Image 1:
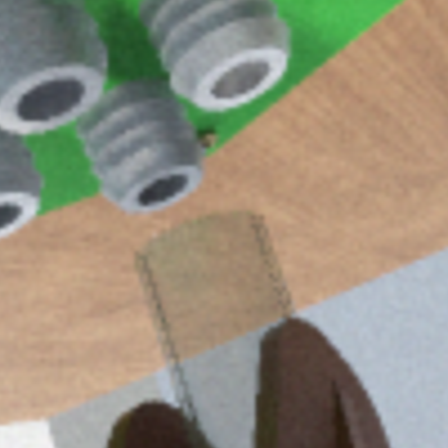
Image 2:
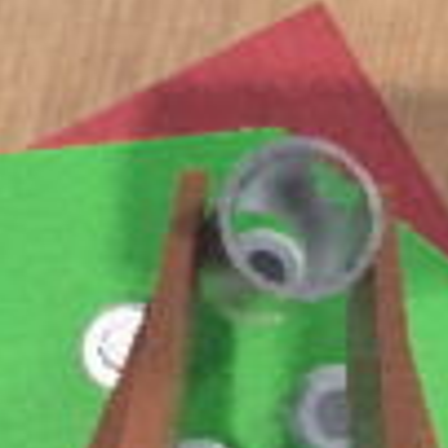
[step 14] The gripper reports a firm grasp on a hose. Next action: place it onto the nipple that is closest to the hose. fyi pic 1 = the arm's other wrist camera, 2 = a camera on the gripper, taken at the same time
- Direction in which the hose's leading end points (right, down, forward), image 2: [-0.11, 0.26, 0.96]
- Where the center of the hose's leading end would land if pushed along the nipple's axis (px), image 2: (252, 268)
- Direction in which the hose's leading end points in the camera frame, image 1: [-0.31, -0.92, 0.25]
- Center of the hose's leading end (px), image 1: (198, 239)
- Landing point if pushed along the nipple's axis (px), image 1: (173, 185)
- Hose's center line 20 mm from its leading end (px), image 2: (271, 245)
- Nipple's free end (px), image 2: (261, 273)
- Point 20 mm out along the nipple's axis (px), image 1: (224, 326)
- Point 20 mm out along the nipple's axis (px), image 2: (264, 257)
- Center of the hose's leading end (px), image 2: (252, 262)
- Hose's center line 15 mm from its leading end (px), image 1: (235, 349)
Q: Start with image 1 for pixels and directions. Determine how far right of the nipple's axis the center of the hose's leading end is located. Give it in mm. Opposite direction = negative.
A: 1.6
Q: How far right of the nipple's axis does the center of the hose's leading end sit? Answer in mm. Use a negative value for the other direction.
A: 1.6
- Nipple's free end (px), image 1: (162, 190)
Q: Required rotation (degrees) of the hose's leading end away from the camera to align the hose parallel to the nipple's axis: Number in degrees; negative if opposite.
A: 2
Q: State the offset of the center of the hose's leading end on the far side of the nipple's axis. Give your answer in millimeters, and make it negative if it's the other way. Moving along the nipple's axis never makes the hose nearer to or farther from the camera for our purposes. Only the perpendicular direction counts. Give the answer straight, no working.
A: 0.0
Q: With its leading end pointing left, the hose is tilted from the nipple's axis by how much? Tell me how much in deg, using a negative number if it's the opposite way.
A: -6
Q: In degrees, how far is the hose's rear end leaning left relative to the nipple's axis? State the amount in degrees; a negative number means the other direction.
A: 6
